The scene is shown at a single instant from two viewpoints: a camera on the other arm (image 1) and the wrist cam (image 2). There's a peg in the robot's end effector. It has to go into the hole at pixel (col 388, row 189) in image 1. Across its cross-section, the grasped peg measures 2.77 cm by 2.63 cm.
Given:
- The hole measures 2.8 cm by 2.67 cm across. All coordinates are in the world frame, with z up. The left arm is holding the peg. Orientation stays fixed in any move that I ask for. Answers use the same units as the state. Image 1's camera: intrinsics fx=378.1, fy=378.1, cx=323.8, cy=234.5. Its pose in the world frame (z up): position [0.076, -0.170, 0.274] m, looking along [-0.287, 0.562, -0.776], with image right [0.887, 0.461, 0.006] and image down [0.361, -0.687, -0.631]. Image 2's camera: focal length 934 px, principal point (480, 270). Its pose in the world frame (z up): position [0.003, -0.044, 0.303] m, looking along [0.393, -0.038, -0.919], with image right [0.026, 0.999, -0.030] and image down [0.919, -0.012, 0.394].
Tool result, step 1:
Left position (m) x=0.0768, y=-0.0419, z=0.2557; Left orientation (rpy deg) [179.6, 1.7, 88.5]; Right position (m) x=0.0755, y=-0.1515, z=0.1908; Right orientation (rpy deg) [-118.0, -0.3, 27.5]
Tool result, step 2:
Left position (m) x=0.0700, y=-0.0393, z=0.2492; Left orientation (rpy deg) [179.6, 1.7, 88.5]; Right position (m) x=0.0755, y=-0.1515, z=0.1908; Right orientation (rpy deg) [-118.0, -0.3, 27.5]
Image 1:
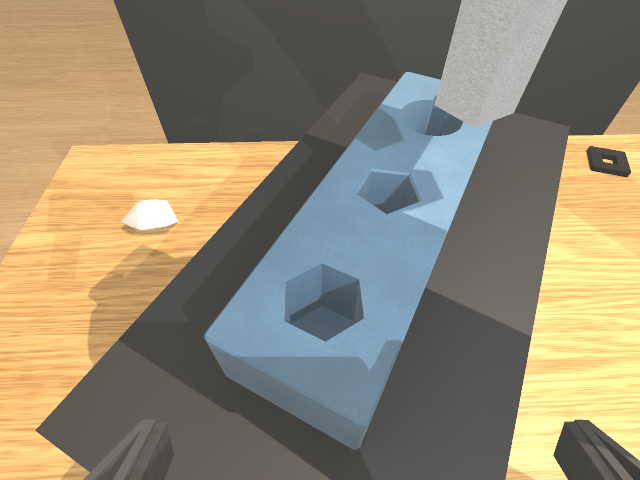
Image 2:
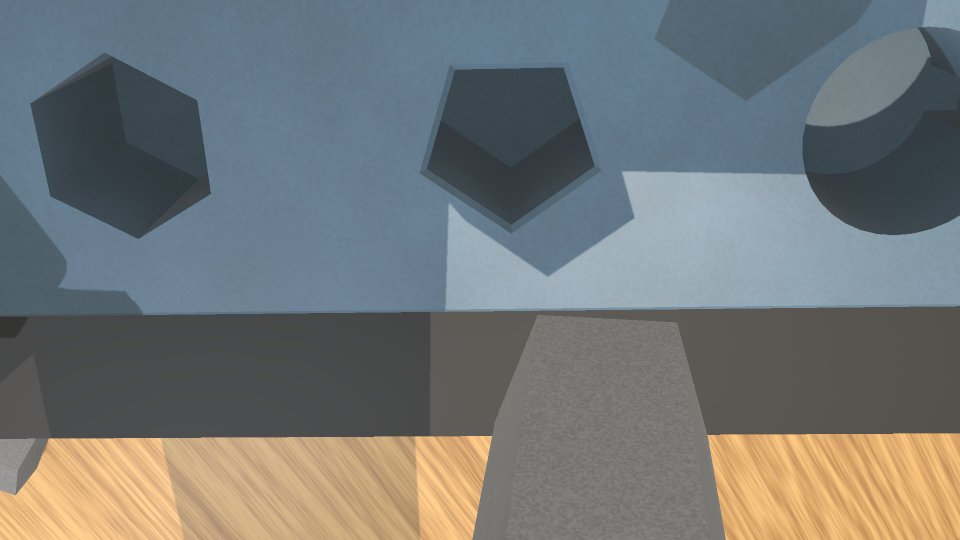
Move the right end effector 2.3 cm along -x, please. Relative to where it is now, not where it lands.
x=-0.0230, y=0.0000, z=0.0000
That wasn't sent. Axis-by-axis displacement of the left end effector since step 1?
x=-0.0068, y=0.0026, z=-0.0065
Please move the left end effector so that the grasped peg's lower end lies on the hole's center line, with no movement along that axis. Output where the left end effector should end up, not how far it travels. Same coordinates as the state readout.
x=0.0480, y=-0.0508, z=0.2492
